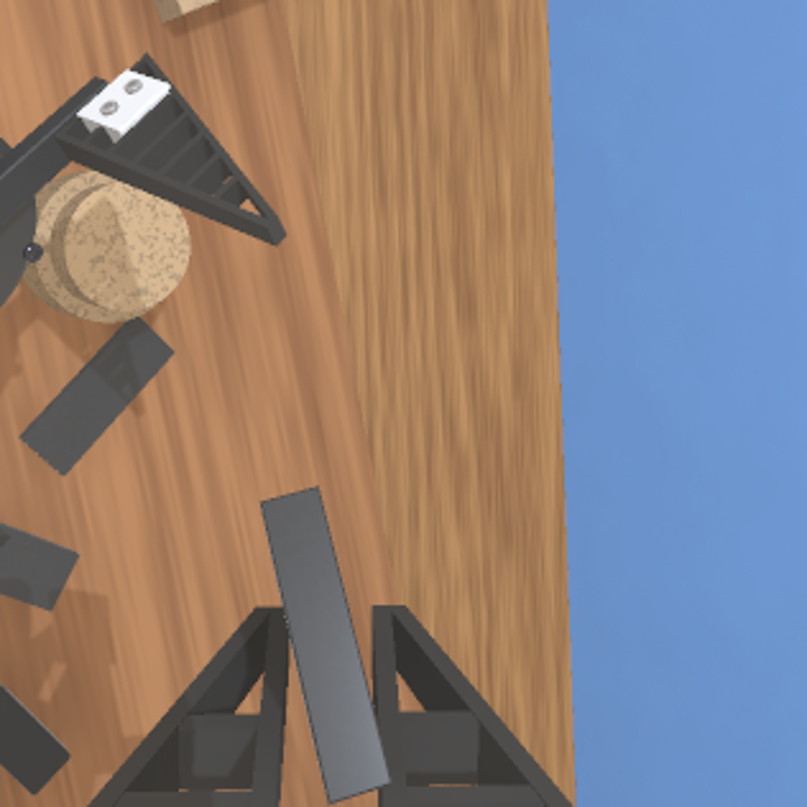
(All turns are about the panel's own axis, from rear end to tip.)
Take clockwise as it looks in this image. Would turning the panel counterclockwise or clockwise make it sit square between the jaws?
clockwise
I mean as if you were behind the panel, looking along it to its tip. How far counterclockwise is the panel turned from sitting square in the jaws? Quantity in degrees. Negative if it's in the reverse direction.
15
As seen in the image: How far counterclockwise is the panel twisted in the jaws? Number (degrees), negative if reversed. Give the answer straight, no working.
15
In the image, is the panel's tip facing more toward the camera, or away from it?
away
